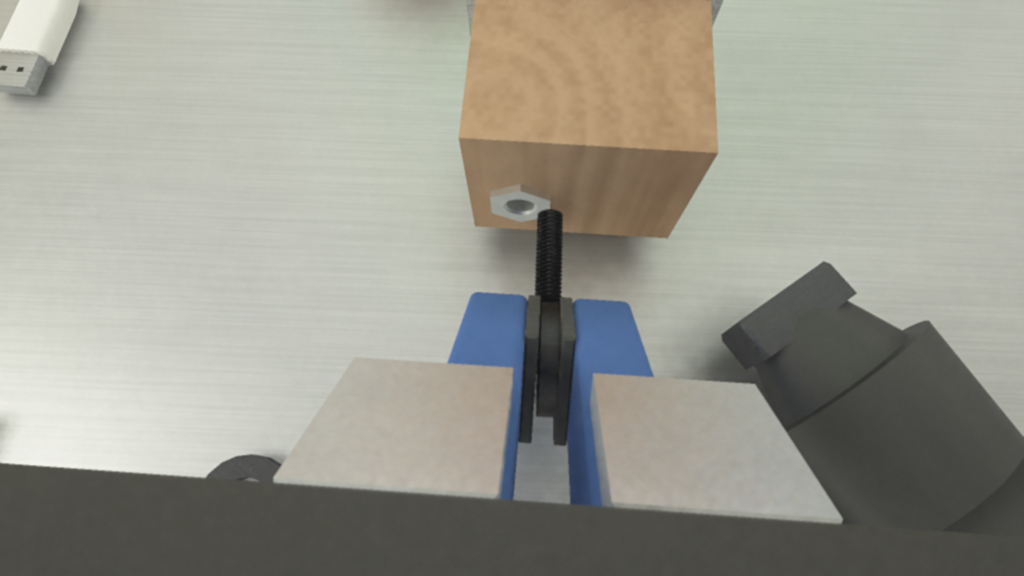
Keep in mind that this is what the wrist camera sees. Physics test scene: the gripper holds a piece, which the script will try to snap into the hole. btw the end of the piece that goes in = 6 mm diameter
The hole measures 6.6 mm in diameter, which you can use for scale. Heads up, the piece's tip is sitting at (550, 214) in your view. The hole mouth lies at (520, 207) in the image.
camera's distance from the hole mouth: 13.5 cm
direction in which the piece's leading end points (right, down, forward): [0.04, -0.94, 0.35]
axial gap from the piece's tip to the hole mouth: 2.7 mm
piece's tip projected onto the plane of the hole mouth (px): (550, 203)
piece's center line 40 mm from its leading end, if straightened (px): (539, 392)
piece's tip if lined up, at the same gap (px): (519, 217)

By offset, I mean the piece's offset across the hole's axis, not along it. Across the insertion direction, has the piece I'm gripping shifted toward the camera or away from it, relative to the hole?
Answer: It has shifted toward the camera.

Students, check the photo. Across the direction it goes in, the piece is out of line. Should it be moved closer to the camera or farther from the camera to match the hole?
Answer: Farther

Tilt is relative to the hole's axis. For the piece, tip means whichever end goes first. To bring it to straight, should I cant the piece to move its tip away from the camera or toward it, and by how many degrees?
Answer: Tip toward the camera, 2°

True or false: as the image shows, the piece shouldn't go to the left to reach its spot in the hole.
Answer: False

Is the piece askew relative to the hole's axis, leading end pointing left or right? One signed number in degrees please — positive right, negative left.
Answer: -2

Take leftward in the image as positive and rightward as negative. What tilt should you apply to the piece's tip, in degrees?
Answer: -2°
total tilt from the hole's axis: 2°
